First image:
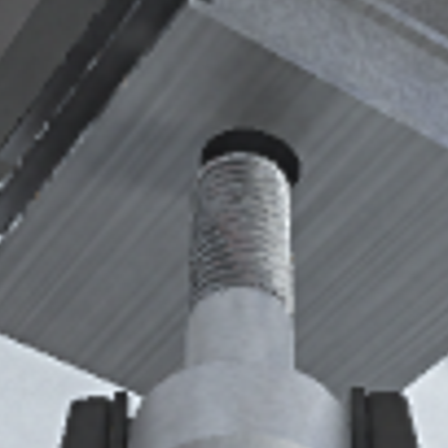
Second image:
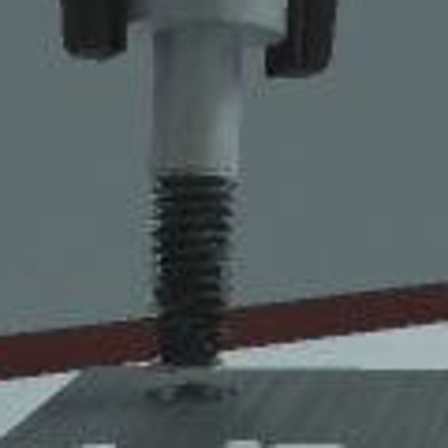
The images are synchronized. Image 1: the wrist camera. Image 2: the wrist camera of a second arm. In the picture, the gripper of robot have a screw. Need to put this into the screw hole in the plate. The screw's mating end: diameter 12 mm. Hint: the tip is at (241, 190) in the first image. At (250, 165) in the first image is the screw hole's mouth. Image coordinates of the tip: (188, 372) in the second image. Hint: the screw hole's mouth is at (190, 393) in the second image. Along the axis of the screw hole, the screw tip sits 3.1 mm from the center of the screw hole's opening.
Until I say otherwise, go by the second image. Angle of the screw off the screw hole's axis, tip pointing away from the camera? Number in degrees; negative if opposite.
-12.0
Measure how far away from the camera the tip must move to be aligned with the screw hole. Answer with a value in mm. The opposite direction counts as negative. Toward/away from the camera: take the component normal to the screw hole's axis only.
1.5
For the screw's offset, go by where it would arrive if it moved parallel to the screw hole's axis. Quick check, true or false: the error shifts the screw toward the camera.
True
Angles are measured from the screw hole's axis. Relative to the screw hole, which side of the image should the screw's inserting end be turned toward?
Right
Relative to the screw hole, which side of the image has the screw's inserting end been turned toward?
Left
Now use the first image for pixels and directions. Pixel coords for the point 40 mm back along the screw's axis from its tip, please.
(240, 416)
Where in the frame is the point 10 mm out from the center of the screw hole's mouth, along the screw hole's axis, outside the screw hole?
(240, 225)
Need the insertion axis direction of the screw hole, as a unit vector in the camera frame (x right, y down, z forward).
[0.10, -0.80, 0.59]
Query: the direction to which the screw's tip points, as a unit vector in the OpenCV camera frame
[-0.03, -0.69, 0.72]
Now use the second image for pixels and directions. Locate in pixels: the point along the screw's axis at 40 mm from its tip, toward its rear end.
(197, 64)
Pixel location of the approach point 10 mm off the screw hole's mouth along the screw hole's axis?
(188, 318)
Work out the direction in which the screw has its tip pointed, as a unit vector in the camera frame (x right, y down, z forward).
[-0.03, 0.99, 0.10]
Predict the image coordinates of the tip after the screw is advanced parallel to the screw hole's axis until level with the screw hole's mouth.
(188, 395)
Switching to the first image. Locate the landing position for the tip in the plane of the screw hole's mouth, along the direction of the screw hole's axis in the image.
(244, 172)
